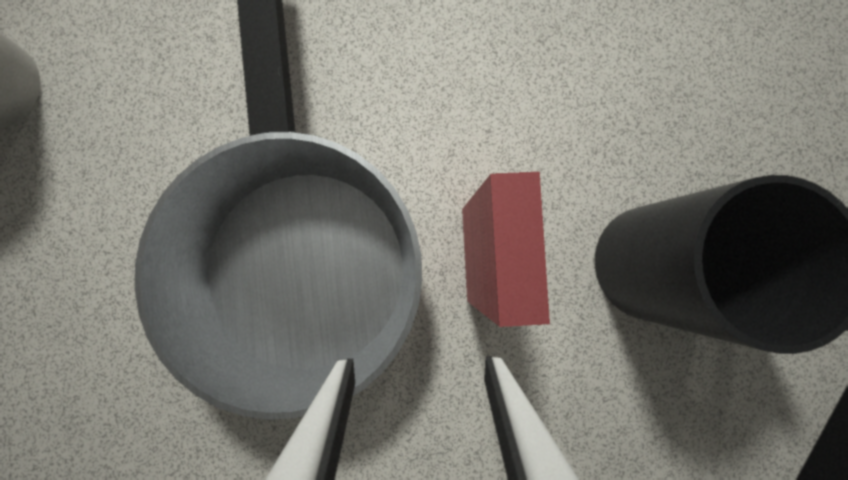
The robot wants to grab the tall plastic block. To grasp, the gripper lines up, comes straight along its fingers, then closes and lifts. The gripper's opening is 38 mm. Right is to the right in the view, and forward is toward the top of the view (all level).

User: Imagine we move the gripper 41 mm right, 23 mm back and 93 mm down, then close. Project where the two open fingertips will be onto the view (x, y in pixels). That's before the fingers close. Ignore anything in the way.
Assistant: [459, 362] and [529, 361]

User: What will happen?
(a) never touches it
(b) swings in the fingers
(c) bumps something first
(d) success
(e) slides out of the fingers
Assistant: a
